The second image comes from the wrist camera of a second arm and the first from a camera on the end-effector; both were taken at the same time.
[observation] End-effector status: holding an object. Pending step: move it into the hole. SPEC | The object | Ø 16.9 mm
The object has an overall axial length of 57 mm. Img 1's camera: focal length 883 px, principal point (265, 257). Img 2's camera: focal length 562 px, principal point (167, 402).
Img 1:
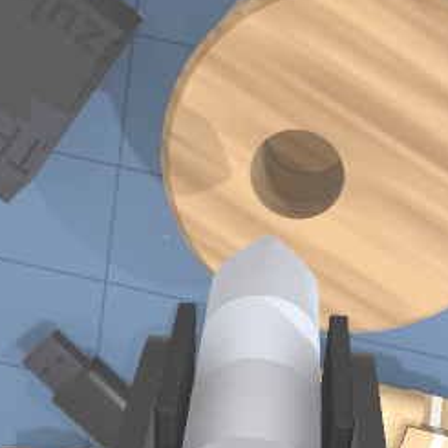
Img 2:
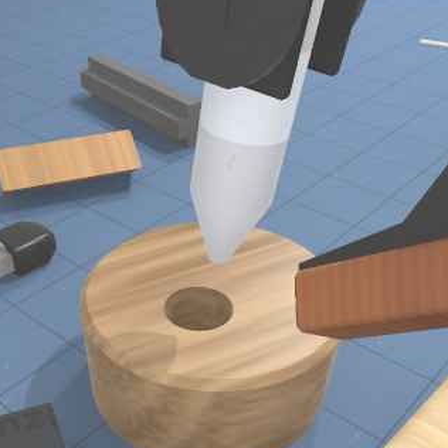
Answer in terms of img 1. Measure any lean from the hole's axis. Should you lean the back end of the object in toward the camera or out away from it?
toward
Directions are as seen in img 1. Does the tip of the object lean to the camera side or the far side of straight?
It leans to the camera side, by 3°.
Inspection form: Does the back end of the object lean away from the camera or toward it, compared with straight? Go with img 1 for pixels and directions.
The back end leans 3° away from the camera.
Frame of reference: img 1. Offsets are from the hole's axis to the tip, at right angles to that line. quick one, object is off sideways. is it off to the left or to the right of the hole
to the left
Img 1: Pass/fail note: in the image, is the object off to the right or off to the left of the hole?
Off to the left
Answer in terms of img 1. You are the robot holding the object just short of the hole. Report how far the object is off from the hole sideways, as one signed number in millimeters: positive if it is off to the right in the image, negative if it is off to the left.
-1 mm
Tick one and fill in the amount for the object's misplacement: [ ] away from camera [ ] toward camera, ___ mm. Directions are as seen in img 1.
Away from camera, 7 mm
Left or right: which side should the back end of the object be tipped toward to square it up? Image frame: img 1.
Left
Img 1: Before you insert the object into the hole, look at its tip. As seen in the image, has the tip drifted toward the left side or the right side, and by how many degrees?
The left side, 6 degrees
